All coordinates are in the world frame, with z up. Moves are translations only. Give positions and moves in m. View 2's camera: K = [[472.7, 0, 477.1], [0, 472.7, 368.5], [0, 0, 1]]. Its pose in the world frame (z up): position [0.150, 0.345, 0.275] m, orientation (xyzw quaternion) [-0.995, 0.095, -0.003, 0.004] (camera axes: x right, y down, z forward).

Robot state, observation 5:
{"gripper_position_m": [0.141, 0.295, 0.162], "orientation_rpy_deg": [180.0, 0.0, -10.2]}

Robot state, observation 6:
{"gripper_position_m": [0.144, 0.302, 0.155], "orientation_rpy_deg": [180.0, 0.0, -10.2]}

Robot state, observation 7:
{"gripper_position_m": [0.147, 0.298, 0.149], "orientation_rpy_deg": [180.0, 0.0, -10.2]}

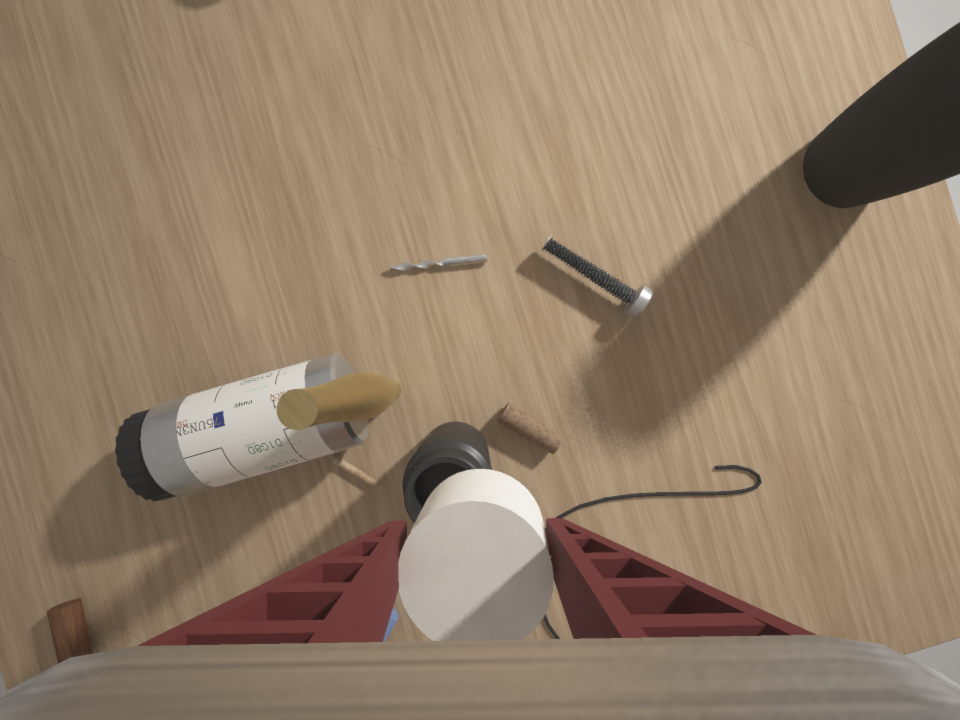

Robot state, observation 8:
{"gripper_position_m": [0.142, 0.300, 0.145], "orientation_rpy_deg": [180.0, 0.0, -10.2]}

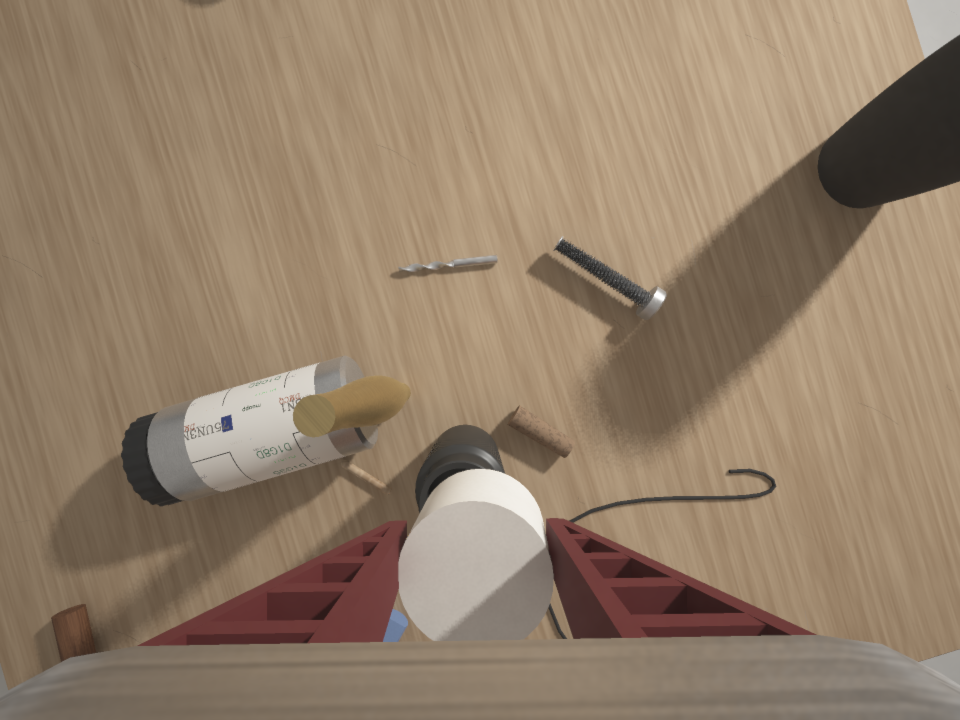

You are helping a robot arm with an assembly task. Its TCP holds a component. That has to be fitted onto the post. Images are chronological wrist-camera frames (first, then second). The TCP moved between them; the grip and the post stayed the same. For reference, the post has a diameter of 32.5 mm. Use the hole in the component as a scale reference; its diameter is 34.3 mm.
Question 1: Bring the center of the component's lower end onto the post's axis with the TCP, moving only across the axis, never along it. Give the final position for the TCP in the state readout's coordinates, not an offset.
[0.134, 0.299, 0.145]

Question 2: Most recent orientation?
[180.0, 0.0, -10.2]

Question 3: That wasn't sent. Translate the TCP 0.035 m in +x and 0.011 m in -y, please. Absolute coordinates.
[0.177, 0.289, 0.145]
